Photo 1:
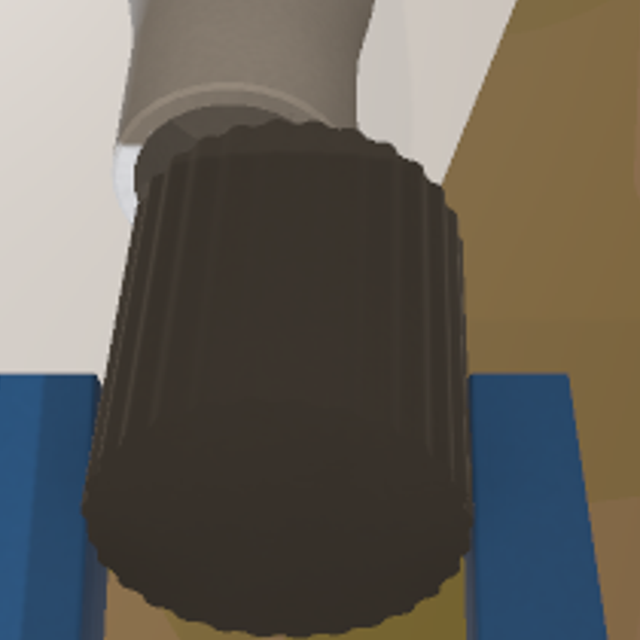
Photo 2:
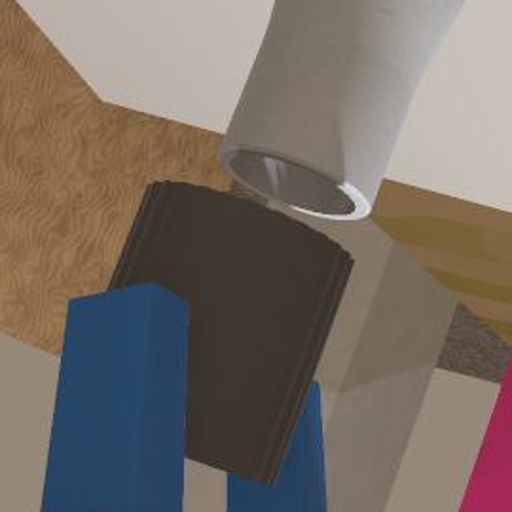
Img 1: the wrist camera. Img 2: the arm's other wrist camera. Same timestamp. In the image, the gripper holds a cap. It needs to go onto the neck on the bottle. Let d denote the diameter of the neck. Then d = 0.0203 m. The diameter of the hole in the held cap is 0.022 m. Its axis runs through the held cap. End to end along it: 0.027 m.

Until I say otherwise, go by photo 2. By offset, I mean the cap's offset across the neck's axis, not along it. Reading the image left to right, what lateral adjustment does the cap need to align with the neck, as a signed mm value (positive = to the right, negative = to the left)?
+2.9 mm
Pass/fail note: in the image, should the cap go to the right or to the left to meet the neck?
To the right
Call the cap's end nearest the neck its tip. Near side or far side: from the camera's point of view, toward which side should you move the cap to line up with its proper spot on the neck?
Far side
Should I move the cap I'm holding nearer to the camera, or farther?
I should move it farther.
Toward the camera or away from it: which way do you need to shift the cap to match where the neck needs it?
Away
